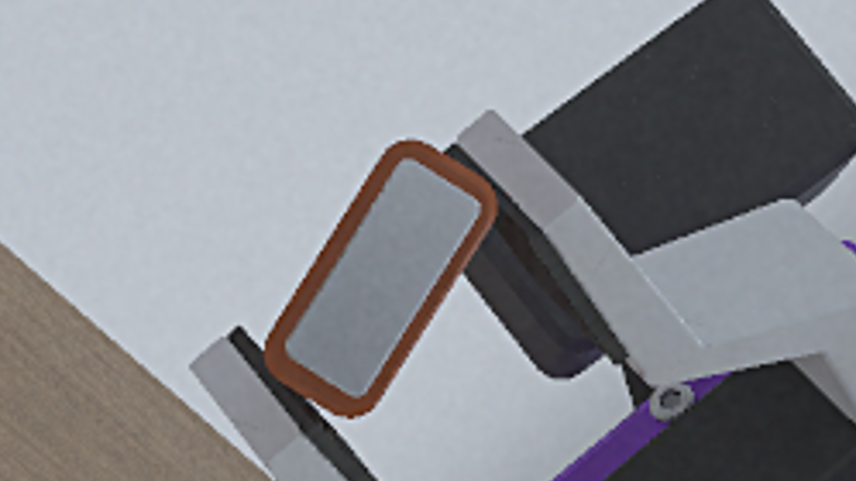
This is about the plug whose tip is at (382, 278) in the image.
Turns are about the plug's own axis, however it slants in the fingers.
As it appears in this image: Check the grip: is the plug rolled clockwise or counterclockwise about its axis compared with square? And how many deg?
17° counterclockwise
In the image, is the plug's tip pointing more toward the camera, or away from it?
toward
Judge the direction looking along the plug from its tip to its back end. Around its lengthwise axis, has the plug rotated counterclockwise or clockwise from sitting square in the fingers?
counterclockwise
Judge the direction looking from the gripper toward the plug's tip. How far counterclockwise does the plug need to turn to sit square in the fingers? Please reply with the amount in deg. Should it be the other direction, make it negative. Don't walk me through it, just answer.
17
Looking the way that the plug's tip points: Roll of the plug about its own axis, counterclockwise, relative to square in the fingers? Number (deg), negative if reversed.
-17
